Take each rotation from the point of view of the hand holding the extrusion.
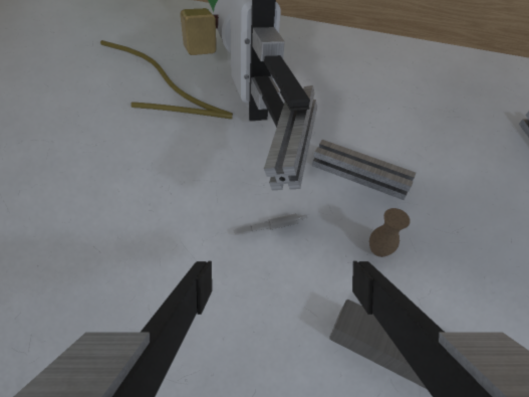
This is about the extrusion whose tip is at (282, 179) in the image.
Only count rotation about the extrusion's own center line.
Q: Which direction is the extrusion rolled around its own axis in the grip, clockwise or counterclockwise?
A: Clockwise
